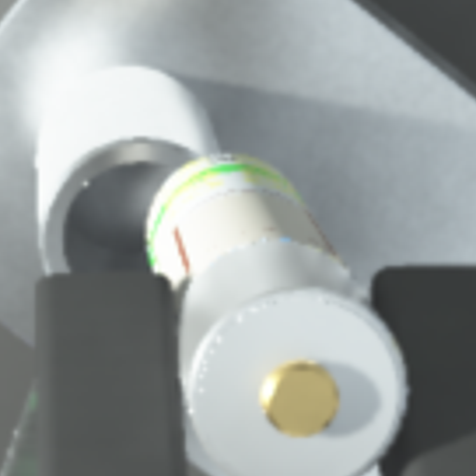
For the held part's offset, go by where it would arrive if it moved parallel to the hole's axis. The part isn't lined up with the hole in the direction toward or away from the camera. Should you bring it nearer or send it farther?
Farther
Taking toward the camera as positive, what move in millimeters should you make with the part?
-1.3 mm
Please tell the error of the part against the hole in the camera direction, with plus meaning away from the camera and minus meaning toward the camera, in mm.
-1.3 mm
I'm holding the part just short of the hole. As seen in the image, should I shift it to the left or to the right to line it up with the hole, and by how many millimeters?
To the left, 5.8 mm
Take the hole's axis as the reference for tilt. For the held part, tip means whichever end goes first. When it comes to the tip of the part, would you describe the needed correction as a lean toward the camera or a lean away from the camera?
Toward
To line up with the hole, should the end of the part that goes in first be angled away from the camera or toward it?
toward
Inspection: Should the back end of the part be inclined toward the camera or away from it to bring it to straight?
The back end should be inclined 5° away from the camera.
